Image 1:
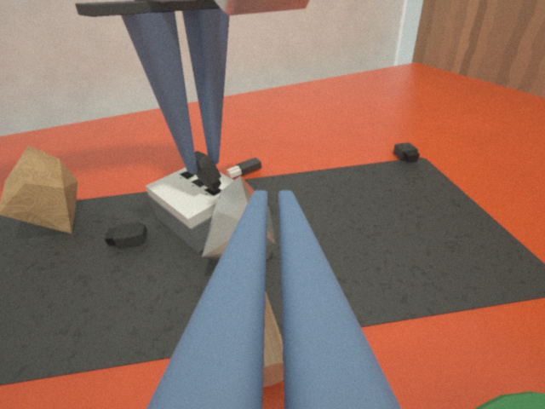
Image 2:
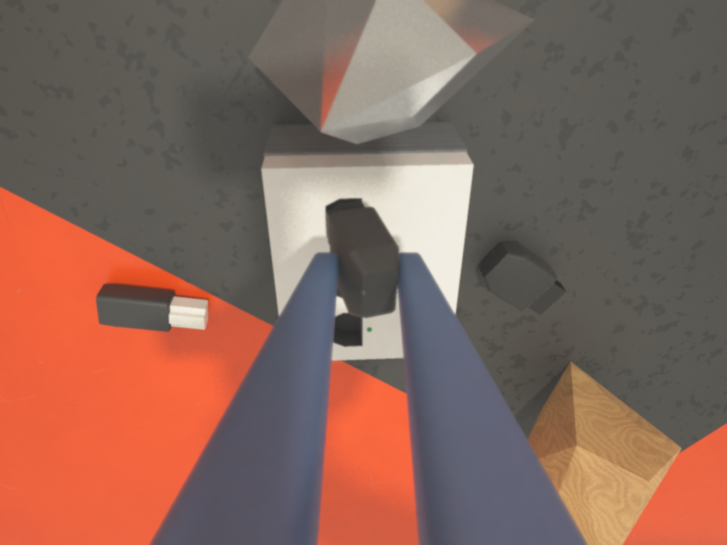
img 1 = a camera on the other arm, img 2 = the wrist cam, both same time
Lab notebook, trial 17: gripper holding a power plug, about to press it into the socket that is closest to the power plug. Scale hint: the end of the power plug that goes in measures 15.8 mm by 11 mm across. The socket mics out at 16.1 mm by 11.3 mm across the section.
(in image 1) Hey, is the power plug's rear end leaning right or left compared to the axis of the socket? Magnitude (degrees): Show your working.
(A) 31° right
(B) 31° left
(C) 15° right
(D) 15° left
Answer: Leading end at [214, 185]
30 mm back along its center line: [200, 160]
If it were straight, that would be at [208, 157]
The difference has a component of 8.7 px left
At about 1.15 px/mm, that's 8.7 / 1.15 = 7.6 mm
Its rear end leans asin(7.6 / 30) = 15° that way, so its leading end points right
So: D

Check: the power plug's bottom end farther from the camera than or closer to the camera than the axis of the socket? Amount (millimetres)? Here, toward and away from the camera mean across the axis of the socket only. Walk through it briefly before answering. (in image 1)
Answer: Image 1: leading end at [214, 185], socket at [213, 190]
Image 2: leading end at [344, 224], socket at [344, 221]
Let g be the gap along the axis, d the offset away from image 1's camera, and s the offset to the right in image 1
s ≈ 1.5 mm
In image 1 it looks 4.7 mm out along the axis: 0.84 g + 0.54 d = 4.7
In image 2 it looks -0.1 mm across the axis (right is positive): -0.5 d - 0.86 s = -0.1
Solving: g = 7.1 mm, d = -2.4 mm
So: 2.4 mm closer

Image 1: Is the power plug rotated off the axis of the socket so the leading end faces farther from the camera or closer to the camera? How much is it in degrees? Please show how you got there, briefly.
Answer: Leading end at [214, 185]
30 mm back along its center line: [200, 160]
If it were straight, that would be at [208, 157]
The difference has a component of 0.8 px closer to the camera
At about 0.51 px/mm, that's 0.8 / 0.51 = 1.6 mm
Its rear end leans asin(1.6 / 30) = 3° that way, so its leading end points farther from the camera
So: 3° farther

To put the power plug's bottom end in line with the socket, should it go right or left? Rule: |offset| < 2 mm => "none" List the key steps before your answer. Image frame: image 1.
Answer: Leading end at [214, 185], socket at [213, 190]
Gap along the axis ≈ 7.2 mm
Pushed straight in, it lands at [215, 191]
Its miss has a component of 1.6 px right
Scale that way ≈ 1.05 px/mm
Offset = 1.6 / 1.05 = 1.5 mm
So: none
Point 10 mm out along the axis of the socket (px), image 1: [211, 181]
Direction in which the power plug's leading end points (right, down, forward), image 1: [0.29, 0.69, 0.66]
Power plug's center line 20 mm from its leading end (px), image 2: [362, 260]
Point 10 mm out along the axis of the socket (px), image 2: [344, 236]
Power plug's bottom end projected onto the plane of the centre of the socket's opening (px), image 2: [343, 213]

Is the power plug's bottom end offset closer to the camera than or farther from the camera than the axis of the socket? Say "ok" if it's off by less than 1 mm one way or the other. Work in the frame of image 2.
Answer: Closer
